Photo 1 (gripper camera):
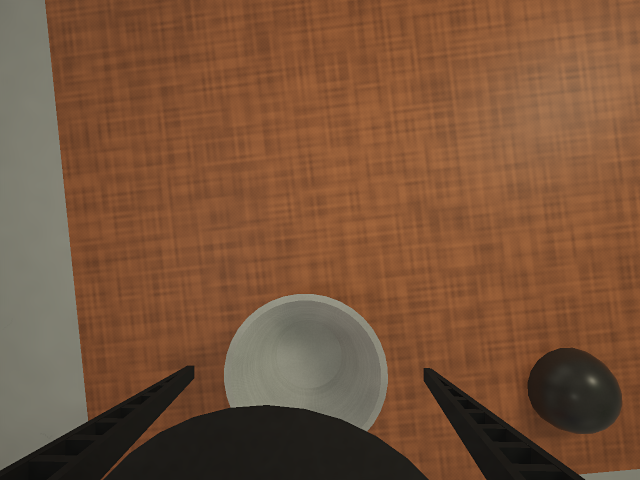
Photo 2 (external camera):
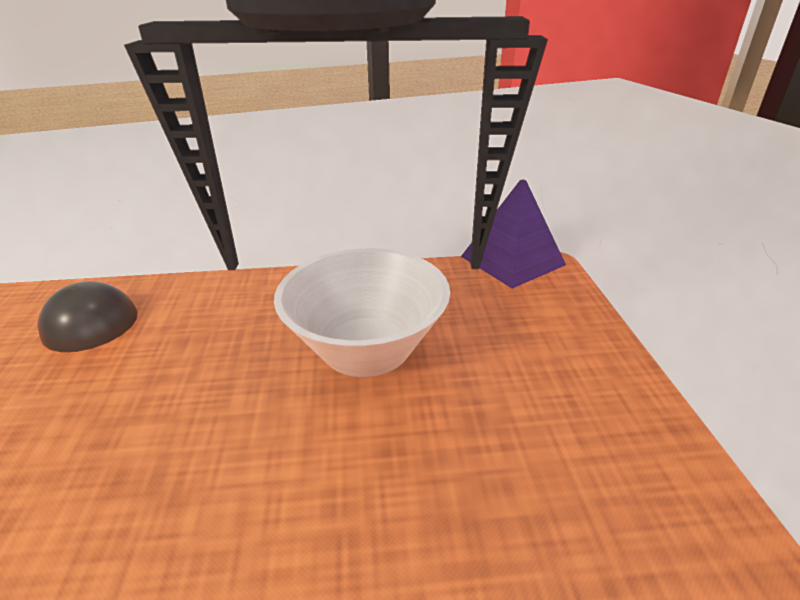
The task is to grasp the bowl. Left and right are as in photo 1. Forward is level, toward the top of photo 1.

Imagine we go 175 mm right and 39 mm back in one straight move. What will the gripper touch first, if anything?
Nothing
